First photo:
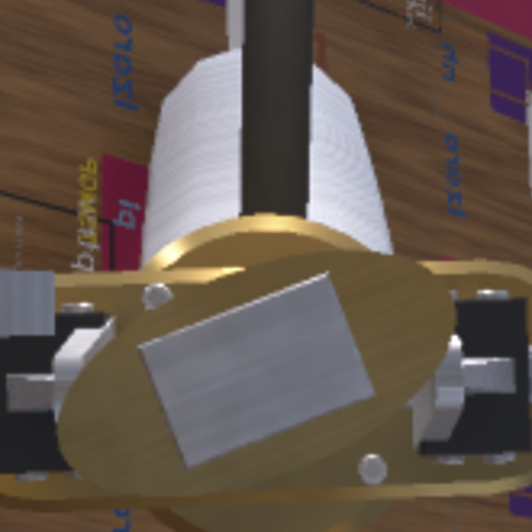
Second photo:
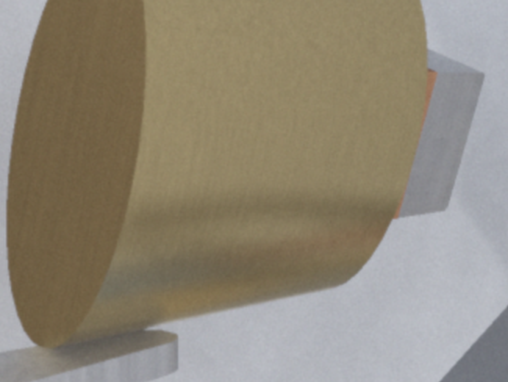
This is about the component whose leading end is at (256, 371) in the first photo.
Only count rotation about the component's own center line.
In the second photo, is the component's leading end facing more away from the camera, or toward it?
Away
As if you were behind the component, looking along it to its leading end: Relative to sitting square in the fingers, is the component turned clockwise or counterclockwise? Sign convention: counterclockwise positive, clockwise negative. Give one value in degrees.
-19.4
